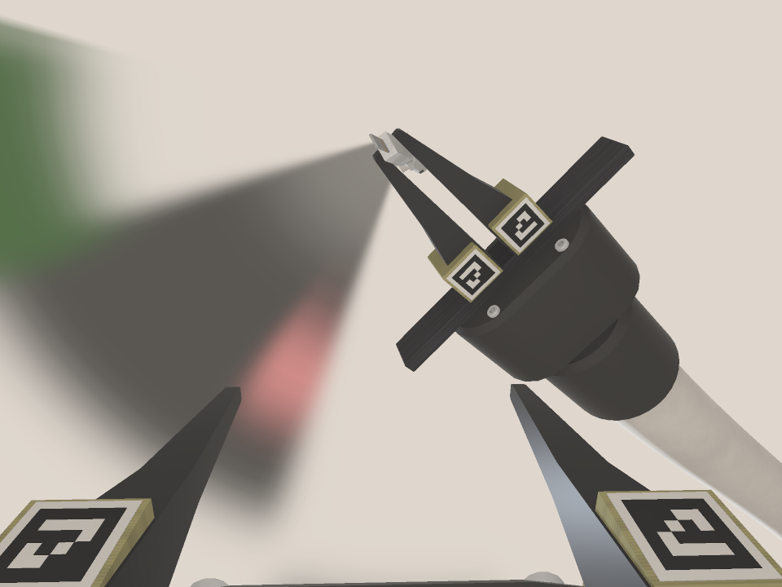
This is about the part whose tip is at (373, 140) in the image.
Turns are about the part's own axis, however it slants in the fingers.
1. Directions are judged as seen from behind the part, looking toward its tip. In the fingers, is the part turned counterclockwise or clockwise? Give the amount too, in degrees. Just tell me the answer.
16° counterclockwise

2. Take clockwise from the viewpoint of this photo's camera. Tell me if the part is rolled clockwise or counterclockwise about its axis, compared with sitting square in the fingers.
clockwise
